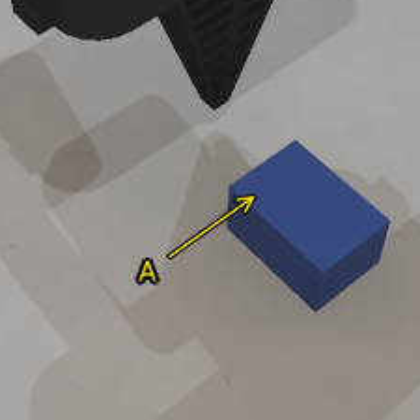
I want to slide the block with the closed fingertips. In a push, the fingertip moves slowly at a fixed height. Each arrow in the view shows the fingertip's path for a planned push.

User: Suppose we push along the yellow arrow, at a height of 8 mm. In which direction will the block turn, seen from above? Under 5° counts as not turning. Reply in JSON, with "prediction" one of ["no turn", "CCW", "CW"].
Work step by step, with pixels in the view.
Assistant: The push goes from (169, 256) to (252, 197).
In the view, it goes mostly right.
The center of mass is at (305, 224).
The push's line passes above the center of mass.
Pushing right, above the center of mass, turns it clockwise.
Answer: {"prediction": "CW"}
